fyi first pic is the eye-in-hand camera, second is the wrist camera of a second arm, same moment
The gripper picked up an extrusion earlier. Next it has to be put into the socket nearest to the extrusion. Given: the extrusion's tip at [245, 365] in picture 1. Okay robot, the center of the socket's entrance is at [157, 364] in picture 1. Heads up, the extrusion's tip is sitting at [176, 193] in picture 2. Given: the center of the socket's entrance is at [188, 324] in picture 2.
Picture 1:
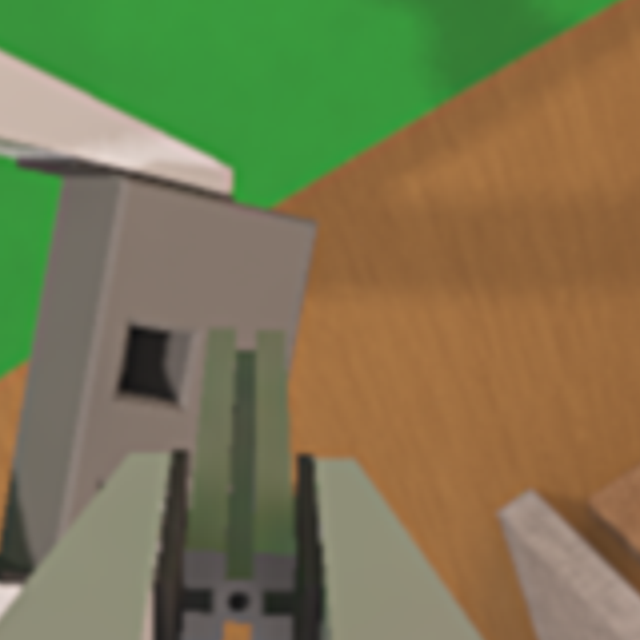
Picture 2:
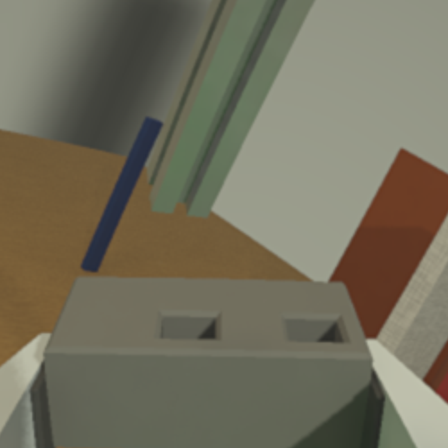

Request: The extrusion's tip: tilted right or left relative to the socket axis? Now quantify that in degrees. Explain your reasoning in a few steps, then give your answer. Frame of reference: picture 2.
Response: Tip at [176, 193]
30 mm back along its center line: [234, 58]
If it were straight, that would be at [178, 21]
The difference has a component of 55.0 px right
At about 6.48 px/mm, that's 55.0 / 6.48 = 8.5 mm
Its tail end leans asin(8.5 / 30) = 16° that way, so its tip points left
=> left, 16 degrees

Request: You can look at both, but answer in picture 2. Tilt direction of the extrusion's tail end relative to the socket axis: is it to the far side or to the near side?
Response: near side

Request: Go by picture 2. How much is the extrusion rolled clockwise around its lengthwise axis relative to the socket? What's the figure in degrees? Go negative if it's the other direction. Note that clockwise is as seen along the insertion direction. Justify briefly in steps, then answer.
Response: Across its tip, its midline runs from [148, 190] to [203, 196]
Matched to the socket, that would run from [149, 185] to [203, 201]
So it's rolled about 13° counterclockwise
=> -13
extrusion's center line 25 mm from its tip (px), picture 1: [243, 430]
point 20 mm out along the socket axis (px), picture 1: [225, 378]
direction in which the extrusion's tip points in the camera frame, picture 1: [0.01, -0.41, 0.91]
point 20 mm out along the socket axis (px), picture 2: [189, 224]
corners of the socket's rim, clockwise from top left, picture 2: [163, 311], [216, 312], [216, 337], [159, 336]
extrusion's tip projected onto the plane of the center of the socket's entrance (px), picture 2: [176, 326]
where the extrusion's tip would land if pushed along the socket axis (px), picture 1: [155, 348]
